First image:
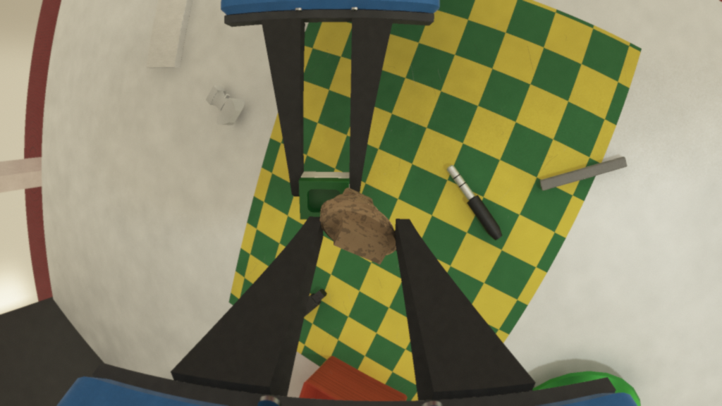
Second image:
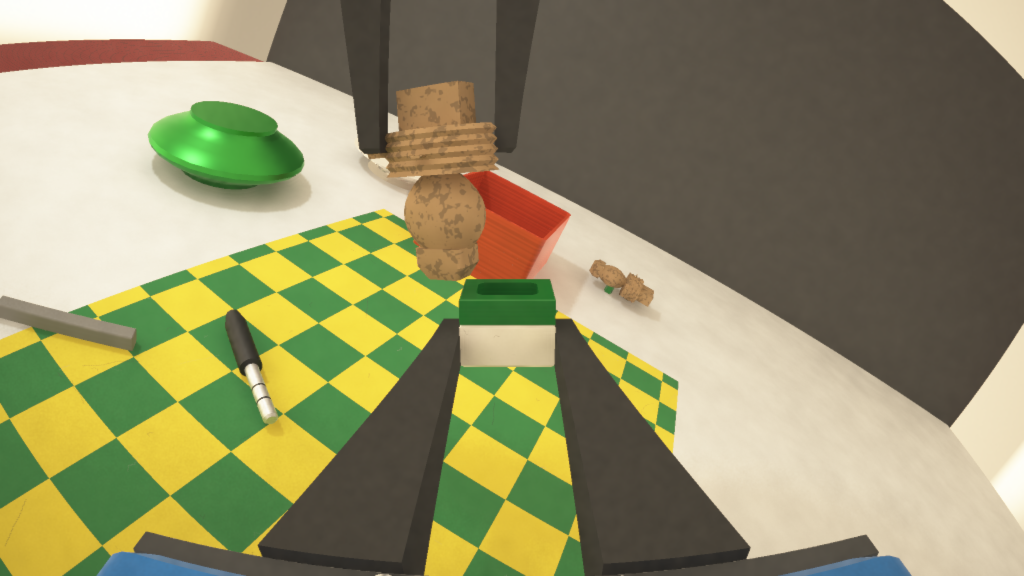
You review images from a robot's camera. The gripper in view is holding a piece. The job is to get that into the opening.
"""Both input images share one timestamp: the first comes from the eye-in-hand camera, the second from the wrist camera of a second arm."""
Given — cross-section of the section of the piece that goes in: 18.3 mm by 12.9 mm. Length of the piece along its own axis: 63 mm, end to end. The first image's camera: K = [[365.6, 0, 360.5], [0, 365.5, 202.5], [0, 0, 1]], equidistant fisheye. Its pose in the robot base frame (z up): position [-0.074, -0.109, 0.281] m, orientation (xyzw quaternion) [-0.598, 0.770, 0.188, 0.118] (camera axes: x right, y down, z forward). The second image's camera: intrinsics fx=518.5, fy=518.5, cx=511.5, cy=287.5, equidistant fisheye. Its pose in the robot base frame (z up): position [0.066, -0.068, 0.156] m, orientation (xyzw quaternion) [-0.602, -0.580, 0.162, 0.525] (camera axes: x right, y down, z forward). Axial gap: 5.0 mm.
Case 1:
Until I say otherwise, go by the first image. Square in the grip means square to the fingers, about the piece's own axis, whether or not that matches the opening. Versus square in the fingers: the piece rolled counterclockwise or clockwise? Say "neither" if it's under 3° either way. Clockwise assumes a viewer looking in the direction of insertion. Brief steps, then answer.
Across its tip, its midline runs from (345, 195) to (363, 203)
Square in the fingers, that would run from (344, 199) to (365, 199)
So it's rolled about 26° clockwise
Answer: Clockwise

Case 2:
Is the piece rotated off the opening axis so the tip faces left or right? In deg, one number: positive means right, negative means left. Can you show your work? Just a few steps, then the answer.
Tip at (354, 199)
50 mm back along its center line: (360, 234)
If it were straight, that would be at (353, 233)
The difference has a component of 6.5 px right
At about 2.07 px/mm, that's 6.5 / 2.07 = 3.1 mm
Its rear end leans asin(3.1 / 50) = 4° that way, so its tip points left
Answer: -4

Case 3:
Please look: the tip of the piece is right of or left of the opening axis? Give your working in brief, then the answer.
Tip at (354, 199), opening at (323, 201)
Gap along the axis ≈ 5.0 mm
Pushed straight in, it lands at (354, 197)
Its miss has a component of 30.2 px right
Scale that way ≈ 1.6 px/mm
Offset = 30.2 / 1.6 = 18.9 mm
Answer: Right

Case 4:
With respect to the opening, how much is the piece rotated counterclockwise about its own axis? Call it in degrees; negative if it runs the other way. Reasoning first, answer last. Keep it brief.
Across its tip, its midline runs from (345, 195) to (363, 203)
Matched to the opening, that would run from (344, 199) to (365, 199)
So it's rolled about 26° clockwise
Answer: -26

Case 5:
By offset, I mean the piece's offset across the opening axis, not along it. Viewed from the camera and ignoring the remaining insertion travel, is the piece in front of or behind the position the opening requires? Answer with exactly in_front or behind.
in_front

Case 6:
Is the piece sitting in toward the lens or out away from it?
in

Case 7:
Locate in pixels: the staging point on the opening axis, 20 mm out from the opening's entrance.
(320, 212)

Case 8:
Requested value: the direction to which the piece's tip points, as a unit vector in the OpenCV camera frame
[-0.07, -0.34, 0.94]

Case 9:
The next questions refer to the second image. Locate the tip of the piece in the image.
(449, 276)

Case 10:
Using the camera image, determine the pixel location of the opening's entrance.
(507, 288)

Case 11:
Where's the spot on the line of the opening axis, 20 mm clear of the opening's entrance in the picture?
(507, 230)

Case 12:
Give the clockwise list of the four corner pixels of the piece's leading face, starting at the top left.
(427, 279), (441, 272), (471, 274), (458, 281)

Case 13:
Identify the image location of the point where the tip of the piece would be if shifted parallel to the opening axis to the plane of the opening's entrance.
(449, 291)

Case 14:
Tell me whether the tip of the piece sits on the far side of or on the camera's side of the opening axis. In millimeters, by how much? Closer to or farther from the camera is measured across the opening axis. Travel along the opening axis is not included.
Camera's side, 1.8 mm
